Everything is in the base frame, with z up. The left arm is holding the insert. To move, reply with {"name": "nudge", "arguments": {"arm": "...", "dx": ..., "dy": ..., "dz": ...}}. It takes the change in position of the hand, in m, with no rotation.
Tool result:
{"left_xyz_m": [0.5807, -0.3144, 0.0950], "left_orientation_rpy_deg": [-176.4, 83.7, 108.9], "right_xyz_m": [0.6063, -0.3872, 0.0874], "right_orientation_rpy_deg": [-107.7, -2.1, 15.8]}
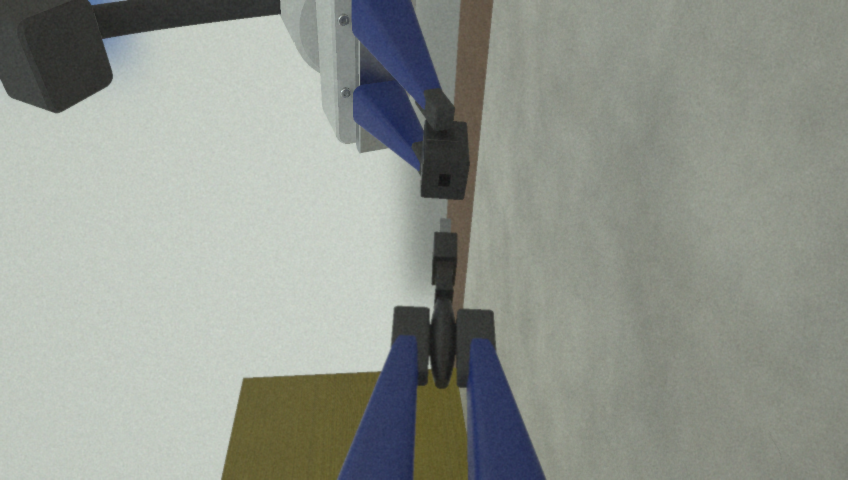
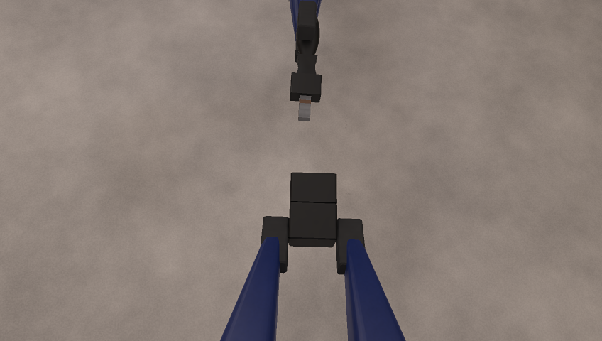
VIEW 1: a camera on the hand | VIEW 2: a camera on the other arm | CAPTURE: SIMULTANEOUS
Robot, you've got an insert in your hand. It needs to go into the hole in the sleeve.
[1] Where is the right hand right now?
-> [0.6063, -0.3872, 0.0874]
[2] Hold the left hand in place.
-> {"name": "nudge", "arguments": {"arm": "left", "dx": 0.0000, "dy": 0.0000, "dz": 0.0000}}
